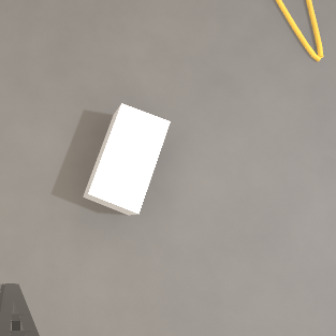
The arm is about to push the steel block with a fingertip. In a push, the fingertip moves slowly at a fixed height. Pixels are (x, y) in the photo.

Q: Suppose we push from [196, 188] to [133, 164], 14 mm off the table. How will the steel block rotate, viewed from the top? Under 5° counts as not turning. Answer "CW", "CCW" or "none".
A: none
